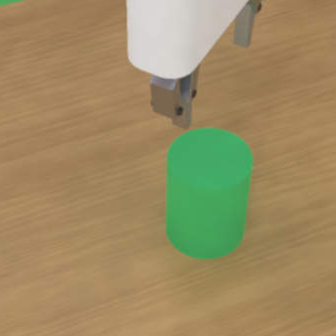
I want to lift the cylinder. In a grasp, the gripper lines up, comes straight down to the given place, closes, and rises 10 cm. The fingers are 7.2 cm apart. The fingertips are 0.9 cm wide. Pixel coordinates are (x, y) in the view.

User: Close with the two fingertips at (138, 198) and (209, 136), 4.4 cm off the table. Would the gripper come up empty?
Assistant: Yes
